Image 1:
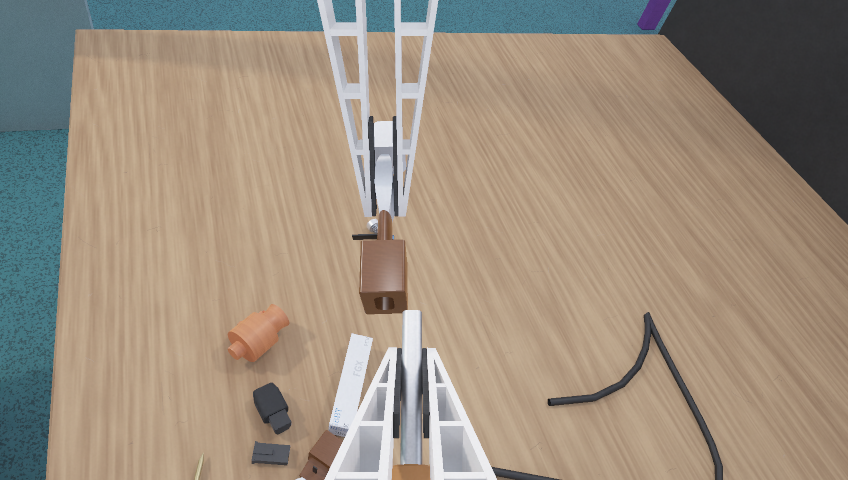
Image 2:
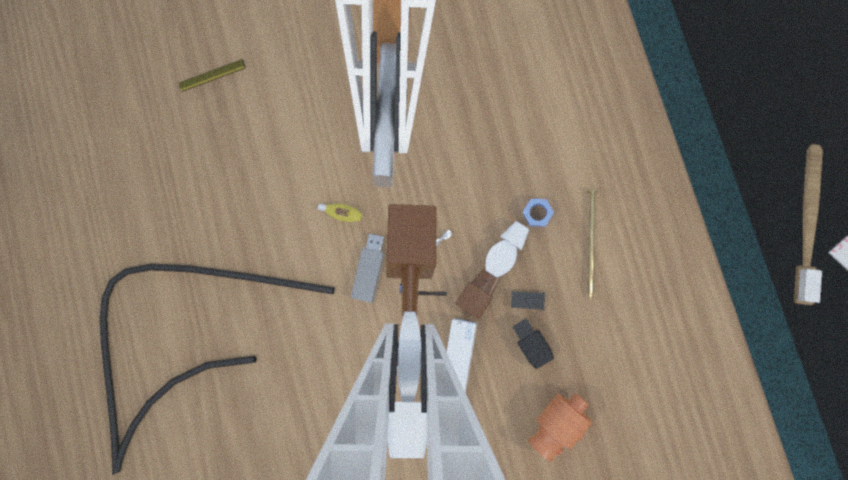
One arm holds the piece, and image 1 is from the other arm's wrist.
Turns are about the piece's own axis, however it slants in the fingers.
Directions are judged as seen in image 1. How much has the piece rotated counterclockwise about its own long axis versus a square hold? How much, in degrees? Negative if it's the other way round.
+2.1

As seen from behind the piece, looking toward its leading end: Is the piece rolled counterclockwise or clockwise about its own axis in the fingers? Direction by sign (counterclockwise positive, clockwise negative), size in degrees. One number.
-2.1
